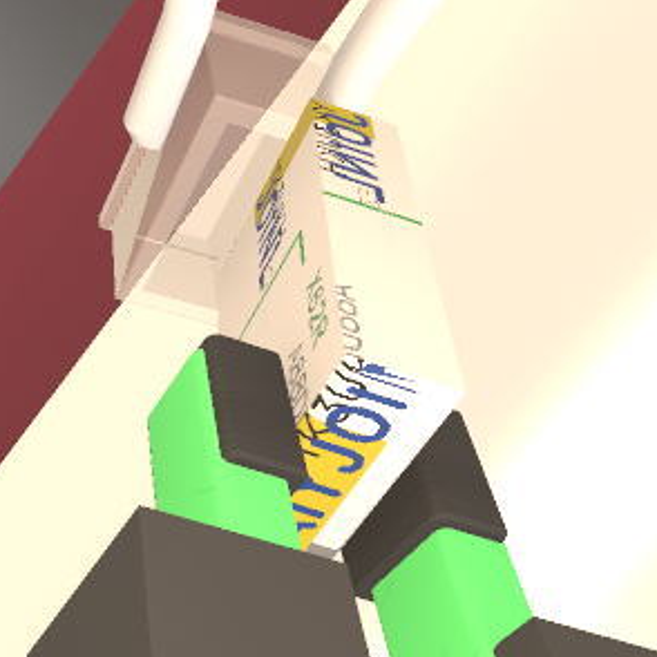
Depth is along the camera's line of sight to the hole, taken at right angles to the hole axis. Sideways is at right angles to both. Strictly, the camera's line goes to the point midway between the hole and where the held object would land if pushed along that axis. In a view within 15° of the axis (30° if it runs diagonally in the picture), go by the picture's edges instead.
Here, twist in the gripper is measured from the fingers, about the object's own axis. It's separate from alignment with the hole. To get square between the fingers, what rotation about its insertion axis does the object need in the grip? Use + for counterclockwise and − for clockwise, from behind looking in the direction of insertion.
-5.7°
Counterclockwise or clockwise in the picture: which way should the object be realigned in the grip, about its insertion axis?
clockwise
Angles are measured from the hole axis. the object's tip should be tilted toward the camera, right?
yes
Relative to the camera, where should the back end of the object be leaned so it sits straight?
Away from the camera
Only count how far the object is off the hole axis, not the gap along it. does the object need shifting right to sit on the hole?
no
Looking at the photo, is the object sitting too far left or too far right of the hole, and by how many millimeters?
Too far right, 10.7 mm
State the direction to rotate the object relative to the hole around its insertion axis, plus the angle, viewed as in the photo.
clockwise, 1.5°
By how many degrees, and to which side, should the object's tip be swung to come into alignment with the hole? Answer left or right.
5.1 degrees, left
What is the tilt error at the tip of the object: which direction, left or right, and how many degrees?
Right, 5.1°
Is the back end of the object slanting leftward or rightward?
It slants leftward.
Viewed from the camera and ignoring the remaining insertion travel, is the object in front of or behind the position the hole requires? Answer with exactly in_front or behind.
in_front
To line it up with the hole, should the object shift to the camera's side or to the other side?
the other side
